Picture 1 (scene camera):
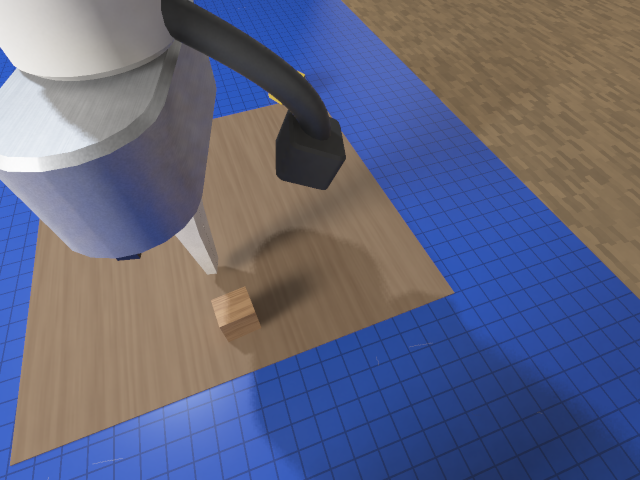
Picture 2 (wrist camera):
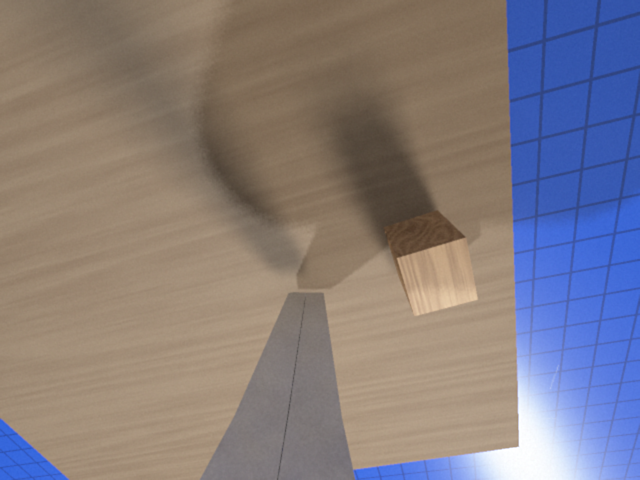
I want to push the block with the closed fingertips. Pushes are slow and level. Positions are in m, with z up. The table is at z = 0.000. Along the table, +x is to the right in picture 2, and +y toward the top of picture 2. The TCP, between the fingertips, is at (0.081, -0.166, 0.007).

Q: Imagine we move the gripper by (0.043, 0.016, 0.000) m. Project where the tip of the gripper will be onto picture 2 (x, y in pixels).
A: (420, 264)

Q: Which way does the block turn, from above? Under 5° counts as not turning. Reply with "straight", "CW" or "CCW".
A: CCW
